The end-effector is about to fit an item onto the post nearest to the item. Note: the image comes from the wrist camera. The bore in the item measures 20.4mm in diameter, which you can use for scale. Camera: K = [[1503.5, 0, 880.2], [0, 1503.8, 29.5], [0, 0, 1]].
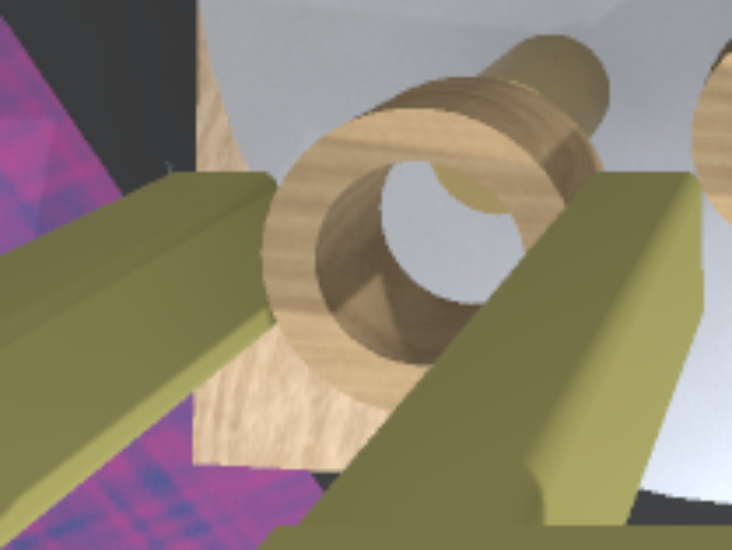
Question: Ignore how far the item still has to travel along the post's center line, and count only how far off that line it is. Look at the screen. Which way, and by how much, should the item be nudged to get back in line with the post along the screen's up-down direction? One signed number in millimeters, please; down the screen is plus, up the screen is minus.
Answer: -5 mm
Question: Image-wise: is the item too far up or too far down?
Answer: Too far down
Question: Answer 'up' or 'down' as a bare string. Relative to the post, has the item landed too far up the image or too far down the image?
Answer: down
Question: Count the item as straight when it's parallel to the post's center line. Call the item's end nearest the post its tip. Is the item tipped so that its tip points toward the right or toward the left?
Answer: Its tip points toward the right.
